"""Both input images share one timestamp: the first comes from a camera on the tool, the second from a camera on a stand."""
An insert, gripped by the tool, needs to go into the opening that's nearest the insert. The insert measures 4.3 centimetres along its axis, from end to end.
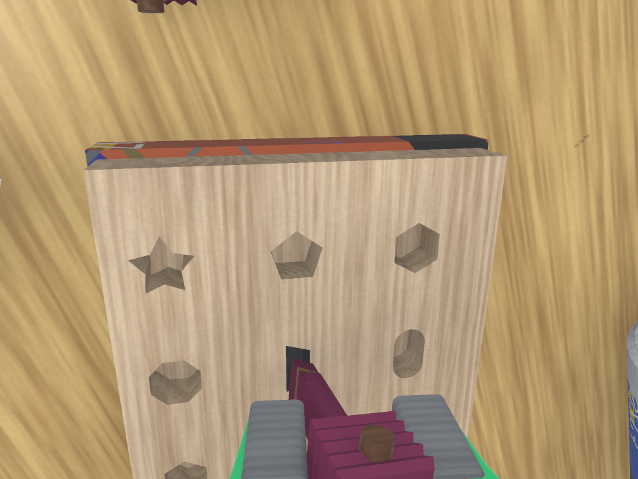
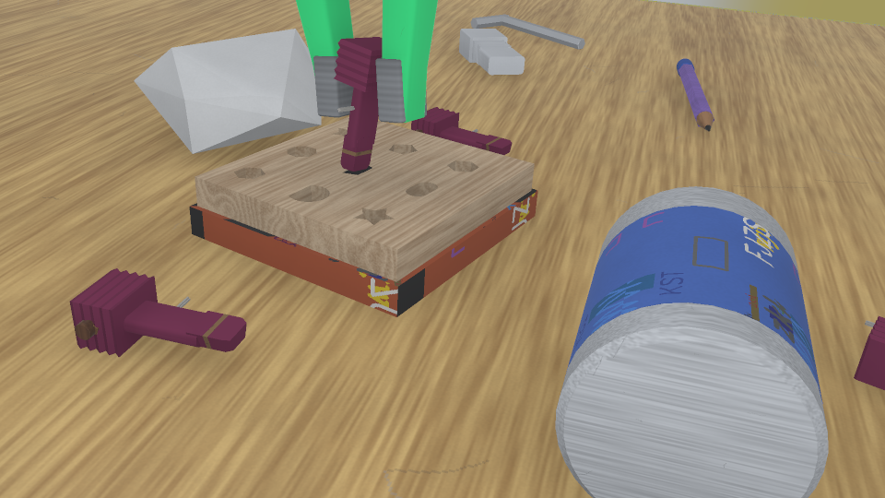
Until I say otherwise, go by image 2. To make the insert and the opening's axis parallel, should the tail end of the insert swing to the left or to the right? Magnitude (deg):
left, 8°

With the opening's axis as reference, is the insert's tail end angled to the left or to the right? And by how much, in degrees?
right, 8°

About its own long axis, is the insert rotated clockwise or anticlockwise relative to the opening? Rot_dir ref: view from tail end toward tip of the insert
clockwise

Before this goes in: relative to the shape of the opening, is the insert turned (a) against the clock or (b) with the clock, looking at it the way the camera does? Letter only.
b

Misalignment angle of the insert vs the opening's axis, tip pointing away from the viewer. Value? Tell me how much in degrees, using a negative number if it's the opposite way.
-1

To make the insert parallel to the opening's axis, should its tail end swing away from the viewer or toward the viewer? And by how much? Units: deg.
toward, 1°

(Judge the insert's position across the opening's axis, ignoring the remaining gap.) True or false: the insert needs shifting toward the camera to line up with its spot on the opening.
False

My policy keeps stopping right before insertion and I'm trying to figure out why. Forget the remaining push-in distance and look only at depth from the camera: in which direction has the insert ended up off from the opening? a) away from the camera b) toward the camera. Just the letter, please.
b

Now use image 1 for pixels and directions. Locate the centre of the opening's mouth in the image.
(298, 367)

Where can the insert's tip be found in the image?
(298, 377)

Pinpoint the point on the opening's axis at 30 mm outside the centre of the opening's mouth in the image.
(330, 473)

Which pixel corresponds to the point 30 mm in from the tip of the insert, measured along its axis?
(348, 468)

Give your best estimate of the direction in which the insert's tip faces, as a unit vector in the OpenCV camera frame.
[-0.30, -0.22, 0.93]

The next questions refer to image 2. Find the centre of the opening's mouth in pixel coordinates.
(359, 169)

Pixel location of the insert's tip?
(356, 168)

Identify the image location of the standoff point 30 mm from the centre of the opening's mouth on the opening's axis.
(360, 84)

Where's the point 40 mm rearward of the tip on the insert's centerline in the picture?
(374, 52)

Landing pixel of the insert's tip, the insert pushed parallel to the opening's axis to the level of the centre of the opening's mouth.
(356, 170)

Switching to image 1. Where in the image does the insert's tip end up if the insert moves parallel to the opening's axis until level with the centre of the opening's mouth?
(297, 374)
